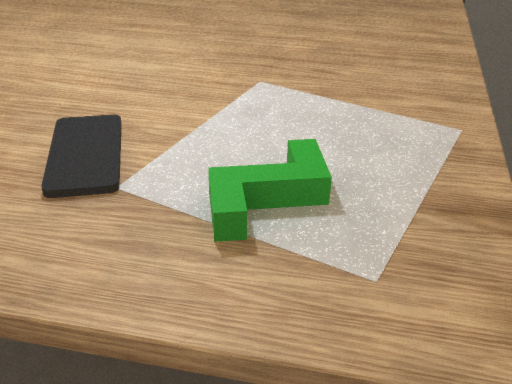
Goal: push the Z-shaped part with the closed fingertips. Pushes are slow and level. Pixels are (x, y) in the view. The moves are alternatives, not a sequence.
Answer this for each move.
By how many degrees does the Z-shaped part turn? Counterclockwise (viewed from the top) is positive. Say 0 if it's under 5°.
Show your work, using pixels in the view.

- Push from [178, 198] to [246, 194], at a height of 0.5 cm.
Center of mass: [269, 186]
Looking along the push, its line passes 0.4 cm left of the center of mass.
That leaves almost no lever to turn it.
Answer: 0

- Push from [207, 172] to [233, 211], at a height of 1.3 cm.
Center of mass: [269, 186]
Looking along the push, its line passes 4.4 cm right of the center of mass.
Pushing on the right turns it counterclockwise.
Answer: 37

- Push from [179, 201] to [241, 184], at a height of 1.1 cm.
Center of mass: [269, 186]
Looking along the push, its line passes 2.1 cm left of the center of mass.
Pushing on the left turns it clockwise.
Answer: -10
